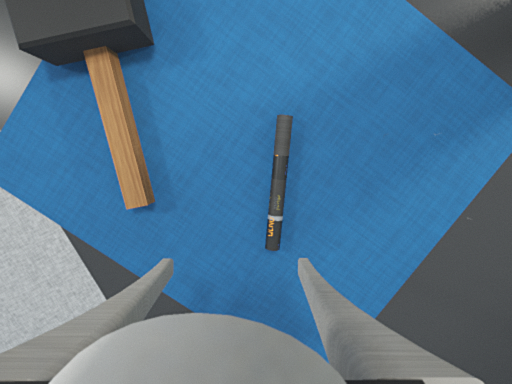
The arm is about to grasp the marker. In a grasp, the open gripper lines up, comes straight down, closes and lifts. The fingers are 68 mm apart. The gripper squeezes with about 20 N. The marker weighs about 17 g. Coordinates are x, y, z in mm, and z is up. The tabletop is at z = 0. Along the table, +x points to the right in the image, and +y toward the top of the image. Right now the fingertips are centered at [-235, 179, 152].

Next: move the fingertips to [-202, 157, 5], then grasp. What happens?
It's held firmly, and lifts cleanly.

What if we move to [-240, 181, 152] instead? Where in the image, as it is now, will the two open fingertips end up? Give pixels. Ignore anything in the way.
[165, 263] and [290, 263]

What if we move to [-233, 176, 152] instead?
[177, 272] and [301, 271]

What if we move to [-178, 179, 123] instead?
[275, 248] and [379, 247]
